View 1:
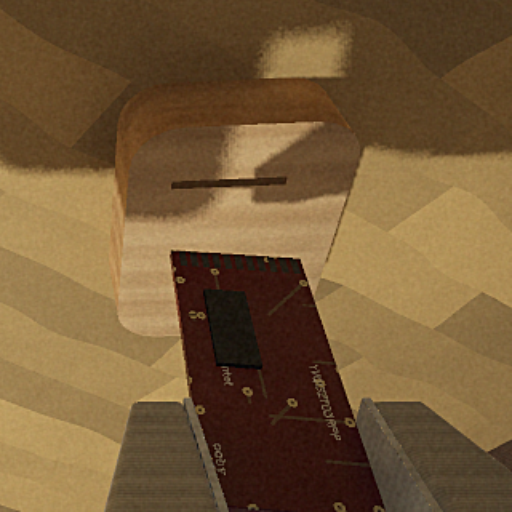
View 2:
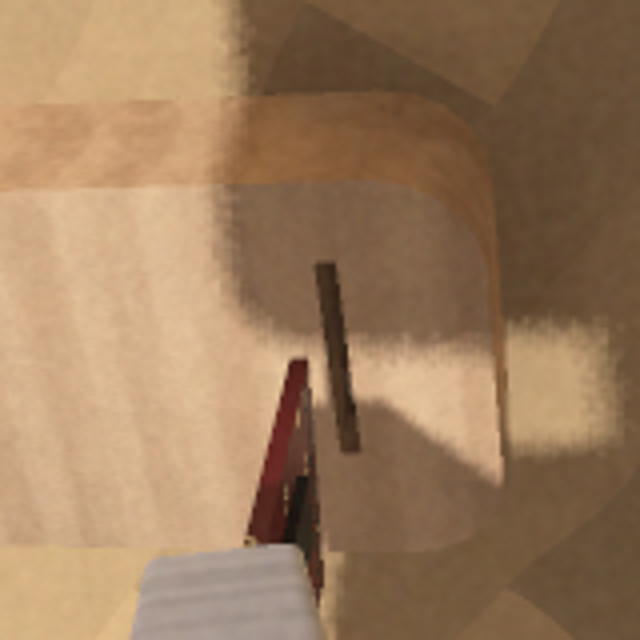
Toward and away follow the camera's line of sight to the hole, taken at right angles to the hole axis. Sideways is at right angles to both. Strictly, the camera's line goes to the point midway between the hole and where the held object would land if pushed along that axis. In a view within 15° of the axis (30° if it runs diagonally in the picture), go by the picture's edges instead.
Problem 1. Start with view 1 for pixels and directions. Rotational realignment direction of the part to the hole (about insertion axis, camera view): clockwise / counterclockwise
counterclockwise
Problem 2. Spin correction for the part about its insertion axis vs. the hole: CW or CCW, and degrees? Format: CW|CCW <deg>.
CCW 3
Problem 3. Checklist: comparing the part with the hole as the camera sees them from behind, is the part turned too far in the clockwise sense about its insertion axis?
Yes
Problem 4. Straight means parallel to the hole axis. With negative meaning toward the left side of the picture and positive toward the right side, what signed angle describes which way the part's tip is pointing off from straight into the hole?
+5°
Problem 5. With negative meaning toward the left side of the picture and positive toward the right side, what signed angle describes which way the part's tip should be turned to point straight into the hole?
-5°
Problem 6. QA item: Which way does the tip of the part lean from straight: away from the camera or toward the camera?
The tip leans 3° away from the camera.
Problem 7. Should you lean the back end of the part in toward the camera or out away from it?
away
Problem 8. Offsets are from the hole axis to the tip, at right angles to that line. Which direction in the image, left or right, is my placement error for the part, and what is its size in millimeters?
Left, 4.2 mm
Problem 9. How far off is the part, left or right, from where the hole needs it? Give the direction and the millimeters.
4.2 mm left
